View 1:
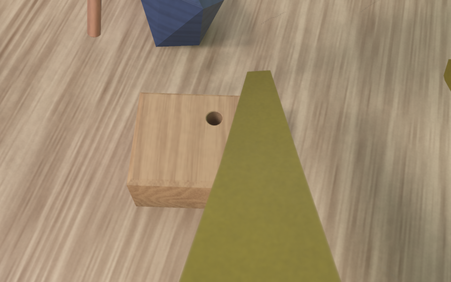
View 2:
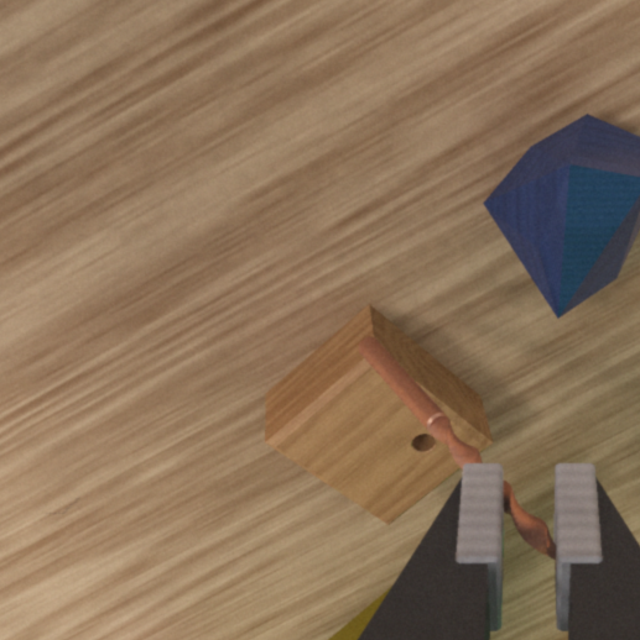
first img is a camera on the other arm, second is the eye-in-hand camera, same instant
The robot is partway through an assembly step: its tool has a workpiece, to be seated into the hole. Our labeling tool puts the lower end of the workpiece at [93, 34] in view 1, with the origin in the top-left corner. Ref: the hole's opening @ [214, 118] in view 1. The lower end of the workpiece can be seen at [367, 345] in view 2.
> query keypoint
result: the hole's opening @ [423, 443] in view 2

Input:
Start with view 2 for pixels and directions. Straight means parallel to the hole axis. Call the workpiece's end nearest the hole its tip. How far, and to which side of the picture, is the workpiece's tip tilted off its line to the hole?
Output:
20° to the left
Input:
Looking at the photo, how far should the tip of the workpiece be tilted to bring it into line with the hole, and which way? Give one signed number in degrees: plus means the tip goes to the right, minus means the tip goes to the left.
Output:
20°
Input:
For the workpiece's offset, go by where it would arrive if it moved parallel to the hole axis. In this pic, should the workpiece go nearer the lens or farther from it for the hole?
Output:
Farther
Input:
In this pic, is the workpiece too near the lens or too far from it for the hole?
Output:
Too near
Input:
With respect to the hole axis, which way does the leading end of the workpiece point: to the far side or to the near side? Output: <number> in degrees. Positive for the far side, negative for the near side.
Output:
1
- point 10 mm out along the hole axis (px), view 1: [214, 100]
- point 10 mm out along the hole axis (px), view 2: [429, 472]
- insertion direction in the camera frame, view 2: [-0.20, -0.57, 0.80]
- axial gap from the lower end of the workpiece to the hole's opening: 17.8 mm
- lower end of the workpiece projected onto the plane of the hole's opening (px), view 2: [361, 296]
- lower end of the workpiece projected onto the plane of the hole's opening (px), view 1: [106, 69]
